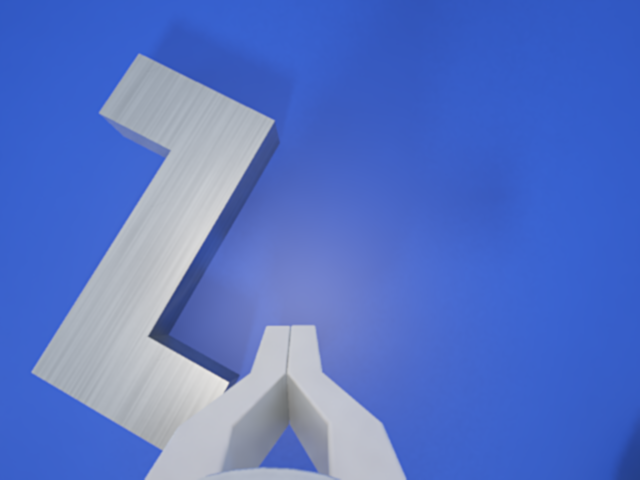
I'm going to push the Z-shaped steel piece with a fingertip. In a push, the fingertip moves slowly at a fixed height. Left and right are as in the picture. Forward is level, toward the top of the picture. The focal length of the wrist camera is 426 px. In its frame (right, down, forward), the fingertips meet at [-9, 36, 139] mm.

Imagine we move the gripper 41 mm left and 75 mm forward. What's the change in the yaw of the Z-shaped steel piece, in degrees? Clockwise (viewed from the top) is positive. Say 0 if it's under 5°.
-27

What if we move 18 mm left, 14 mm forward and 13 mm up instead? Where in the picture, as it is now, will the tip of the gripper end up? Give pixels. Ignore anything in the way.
[229, 307]

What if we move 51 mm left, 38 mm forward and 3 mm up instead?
[142, 236]
